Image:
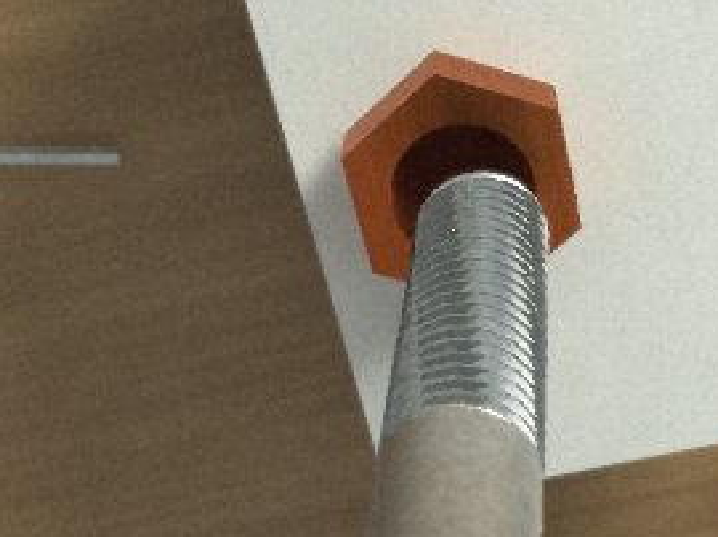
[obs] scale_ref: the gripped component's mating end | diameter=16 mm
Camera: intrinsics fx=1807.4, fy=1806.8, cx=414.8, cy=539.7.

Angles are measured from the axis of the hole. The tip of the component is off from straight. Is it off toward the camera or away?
toward
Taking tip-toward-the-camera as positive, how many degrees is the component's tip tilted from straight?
1.5 degrees
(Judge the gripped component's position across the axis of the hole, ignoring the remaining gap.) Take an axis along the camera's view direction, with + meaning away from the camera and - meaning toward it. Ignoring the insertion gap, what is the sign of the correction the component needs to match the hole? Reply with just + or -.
-
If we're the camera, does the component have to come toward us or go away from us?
toward us
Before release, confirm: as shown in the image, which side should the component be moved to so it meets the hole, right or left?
Left
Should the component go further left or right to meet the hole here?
left
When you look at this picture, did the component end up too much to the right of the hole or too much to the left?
right
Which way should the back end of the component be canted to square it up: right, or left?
It should be canted right.
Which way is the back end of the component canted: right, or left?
It's canted left.
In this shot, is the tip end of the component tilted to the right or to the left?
It's tilted to the right.
